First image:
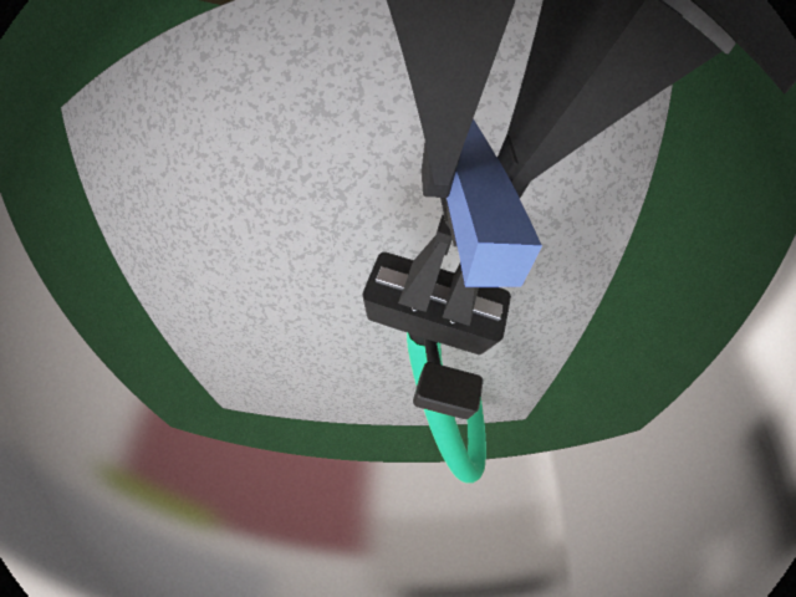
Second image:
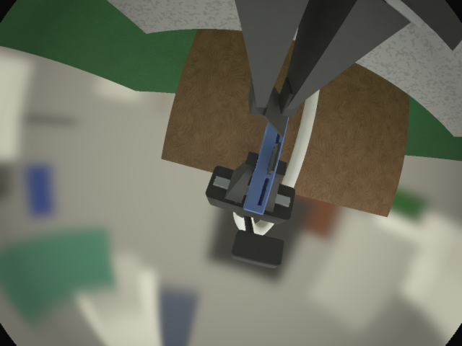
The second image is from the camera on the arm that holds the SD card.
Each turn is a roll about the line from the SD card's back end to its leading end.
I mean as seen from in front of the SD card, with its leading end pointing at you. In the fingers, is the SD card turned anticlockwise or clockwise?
Anticlockwise
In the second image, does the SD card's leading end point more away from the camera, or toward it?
Away
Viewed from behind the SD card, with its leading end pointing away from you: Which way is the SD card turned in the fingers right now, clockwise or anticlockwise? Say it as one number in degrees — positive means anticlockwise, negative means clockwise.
-23.8
